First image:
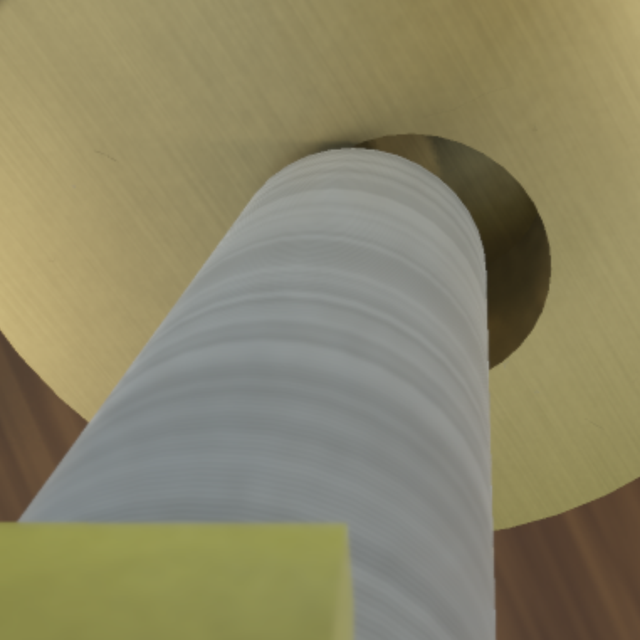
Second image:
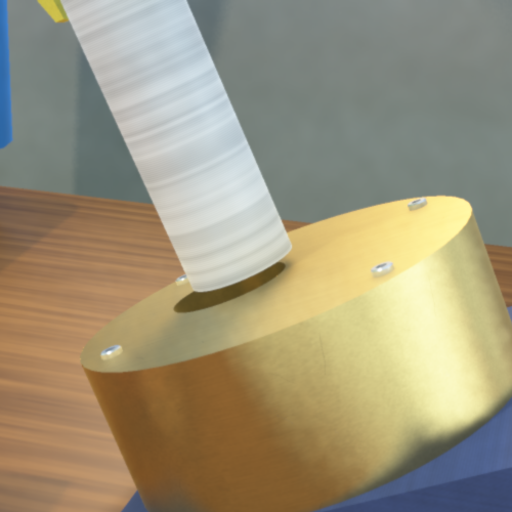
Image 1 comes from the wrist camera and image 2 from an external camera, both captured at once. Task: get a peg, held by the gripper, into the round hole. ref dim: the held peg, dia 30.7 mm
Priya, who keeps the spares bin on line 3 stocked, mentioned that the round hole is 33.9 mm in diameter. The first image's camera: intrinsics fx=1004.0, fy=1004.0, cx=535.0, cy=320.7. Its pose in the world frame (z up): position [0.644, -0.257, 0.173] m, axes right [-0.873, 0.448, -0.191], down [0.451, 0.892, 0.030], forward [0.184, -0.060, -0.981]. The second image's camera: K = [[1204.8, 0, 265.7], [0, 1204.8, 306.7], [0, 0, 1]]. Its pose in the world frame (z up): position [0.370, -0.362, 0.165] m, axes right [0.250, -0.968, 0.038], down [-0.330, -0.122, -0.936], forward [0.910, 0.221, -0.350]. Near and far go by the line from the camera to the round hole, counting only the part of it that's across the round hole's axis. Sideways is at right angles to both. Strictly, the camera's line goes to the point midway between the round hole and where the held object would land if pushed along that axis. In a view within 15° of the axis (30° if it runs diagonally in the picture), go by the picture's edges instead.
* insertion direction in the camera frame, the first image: [-0.01, -0.40, 0.92]
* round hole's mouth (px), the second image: (229, 286)
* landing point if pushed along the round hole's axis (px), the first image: (364, 262)
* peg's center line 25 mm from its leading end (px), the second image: (206, 186)
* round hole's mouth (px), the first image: (416, 267)
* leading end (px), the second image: (242, 266)
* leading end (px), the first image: (360, 271)

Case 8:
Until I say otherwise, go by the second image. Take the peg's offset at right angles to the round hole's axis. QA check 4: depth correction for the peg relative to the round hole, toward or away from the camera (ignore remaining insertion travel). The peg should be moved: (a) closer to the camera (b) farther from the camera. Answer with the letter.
a
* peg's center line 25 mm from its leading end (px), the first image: (333, 359)
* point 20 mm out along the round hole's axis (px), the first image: (398, 332)
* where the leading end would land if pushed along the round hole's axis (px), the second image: (246, 277)
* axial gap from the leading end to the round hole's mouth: 3.3 mm
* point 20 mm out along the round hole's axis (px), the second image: (202, 221)

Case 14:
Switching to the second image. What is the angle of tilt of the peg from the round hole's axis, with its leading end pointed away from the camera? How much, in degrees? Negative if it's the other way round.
+2

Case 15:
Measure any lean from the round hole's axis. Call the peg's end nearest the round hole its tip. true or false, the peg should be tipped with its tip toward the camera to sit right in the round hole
true

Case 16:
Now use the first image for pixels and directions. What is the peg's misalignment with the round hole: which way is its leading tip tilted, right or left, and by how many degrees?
Left, 2 degrees
